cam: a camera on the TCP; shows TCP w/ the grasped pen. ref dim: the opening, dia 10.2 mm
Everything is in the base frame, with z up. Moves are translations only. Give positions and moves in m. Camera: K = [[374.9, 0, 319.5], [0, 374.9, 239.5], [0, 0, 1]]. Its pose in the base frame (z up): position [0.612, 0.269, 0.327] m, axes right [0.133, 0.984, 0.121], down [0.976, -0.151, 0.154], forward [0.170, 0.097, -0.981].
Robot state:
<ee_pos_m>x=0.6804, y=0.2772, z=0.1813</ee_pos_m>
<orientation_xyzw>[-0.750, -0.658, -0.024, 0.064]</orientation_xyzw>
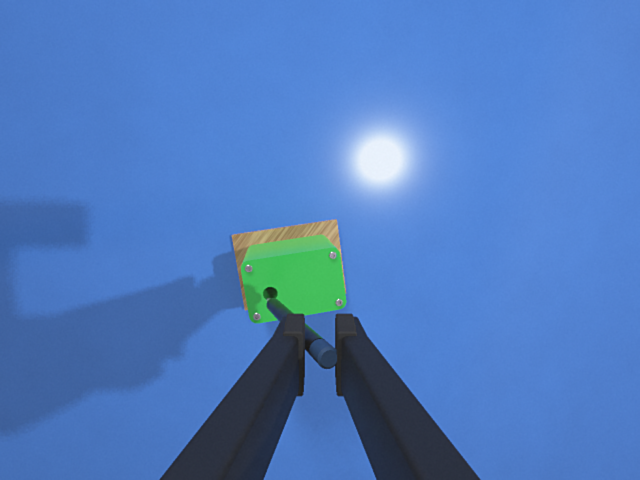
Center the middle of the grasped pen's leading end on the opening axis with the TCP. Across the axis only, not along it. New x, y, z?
x=0.6808, y=0.2792, z=0.1813

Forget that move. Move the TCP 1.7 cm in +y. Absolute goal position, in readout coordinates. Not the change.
x=0.6804, y=0.2942, z=0.1813
